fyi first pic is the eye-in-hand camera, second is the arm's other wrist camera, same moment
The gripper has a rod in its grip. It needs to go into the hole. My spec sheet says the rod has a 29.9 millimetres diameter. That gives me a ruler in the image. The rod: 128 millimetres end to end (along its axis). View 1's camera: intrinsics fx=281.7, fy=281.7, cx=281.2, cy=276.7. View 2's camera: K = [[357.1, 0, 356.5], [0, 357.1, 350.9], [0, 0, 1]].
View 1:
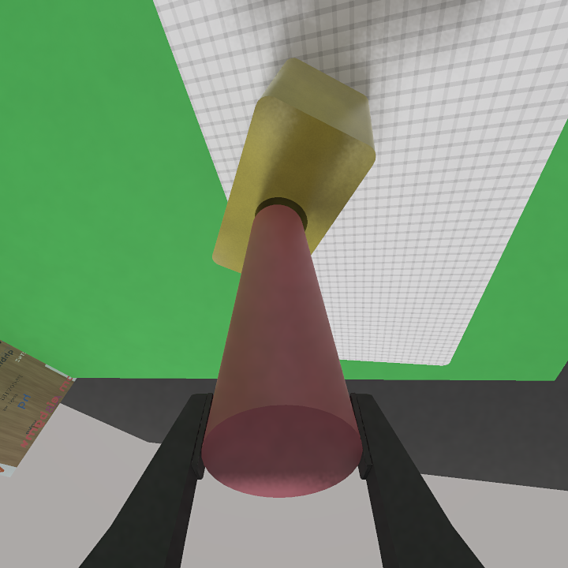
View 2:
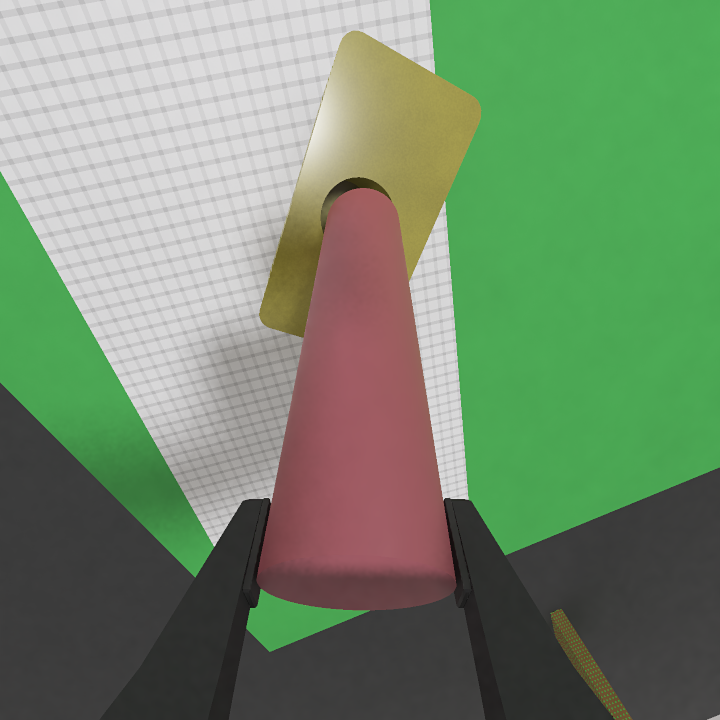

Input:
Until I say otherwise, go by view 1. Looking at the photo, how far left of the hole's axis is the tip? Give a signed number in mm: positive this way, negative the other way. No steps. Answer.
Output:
0

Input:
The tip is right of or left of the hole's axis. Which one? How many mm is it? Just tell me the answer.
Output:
0 mm

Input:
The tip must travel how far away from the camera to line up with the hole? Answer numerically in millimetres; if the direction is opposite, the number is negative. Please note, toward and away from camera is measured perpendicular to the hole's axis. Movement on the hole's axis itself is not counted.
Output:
2

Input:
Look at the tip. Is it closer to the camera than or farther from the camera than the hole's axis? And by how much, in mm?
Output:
2 mm closer

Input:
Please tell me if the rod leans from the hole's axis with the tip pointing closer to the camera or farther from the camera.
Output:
farther

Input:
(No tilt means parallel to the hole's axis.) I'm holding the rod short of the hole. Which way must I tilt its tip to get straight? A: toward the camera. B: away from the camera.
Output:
A

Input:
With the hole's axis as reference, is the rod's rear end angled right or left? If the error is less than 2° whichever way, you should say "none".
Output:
right

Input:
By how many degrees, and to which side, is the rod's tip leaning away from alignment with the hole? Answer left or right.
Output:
6 degrees, left

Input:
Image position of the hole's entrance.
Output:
(280, 220)

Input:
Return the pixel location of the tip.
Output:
(277, 230)

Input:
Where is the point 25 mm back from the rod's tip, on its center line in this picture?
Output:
(277, 246)

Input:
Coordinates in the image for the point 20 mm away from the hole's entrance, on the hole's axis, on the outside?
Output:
(275, 241)

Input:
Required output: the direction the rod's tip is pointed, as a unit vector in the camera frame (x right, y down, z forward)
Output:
[-0.02, -0.48, 0.88]

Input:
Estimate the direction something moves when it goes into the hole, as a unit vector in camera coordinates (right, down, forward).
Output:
[0.16, -0.73, 0.67]

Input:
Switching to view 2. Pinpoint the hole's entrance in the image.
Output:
(358, 219)

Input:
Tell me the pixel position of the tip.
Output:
(362, 225)

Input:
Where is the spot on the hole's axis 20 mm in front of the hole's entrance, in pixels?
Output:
(366, 222)

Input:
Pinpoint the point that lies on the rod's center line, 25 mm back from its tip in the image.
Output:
(362, 255)

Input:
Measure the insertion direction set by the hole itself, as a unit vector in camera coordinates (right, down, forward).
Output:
[-0.16, -0.41, 0.90]

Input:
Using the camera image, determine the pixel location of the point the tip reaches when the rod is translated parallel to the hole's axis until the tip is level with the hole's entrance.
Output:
(358, 223)

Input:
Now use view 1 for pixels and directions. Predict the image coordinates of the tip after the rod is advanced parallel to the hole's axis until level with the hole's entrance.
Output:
(280, 218)

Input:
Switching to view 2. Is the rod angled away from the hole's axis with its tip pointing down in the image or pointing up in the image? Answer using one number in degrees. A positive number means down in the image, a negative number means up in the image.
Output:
-19
